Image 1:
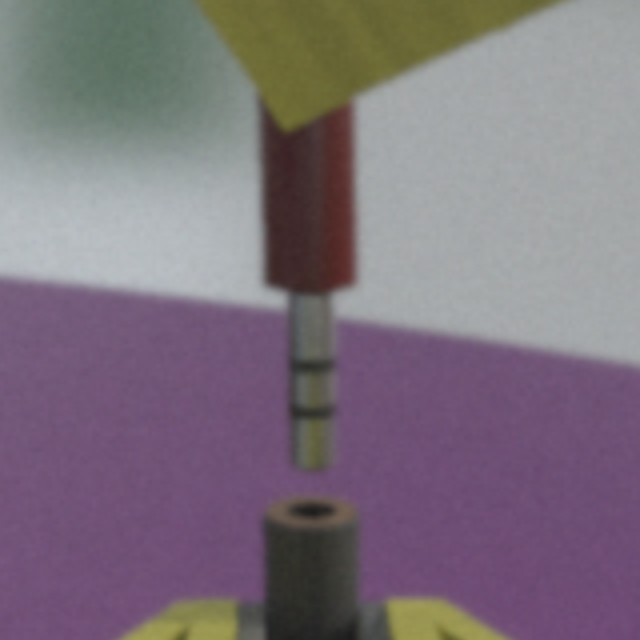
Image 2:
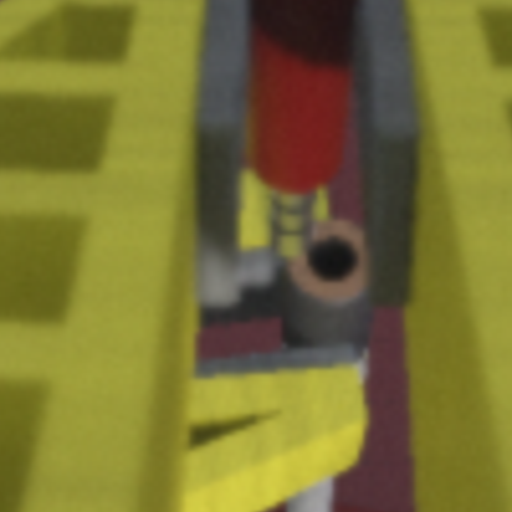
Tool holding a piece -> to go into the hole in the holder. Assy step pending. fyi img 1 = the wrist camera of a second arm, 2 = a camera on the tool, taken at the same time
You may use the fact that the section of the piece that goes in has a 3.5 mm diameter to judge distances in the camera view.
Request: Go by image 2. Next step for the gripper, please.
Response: Shift the piece 3.4 mm right and 0.9 mm away from the camera. Then push it straight in.
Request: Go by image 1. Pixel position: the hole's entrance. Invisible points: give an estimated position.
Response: [311, 511]
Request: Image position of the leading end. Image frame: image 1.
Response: [313, 467]
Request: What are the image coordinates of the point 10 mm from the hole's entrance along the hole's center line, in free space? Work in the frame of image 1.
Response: [310, 387]
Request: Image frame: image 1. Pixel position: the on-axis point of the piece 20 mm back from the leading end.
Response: [308, 201]
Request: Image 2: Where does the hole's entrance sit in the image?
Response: [332, 259]
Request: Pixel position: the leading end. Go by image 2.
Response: [290, 239]
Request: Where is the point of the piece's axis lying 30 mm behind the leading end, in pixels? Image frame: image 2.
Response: [301, 29]
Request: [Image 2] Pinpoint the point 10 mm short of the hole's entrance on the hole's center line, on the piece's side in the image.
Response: [337, 200]
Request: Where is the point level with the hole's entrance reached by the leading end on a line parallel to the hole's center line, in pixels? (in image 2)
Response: [289, 266]
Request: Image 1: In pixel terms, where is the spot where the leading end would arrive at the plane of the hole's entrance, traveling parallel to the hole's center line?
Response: [313, 526]
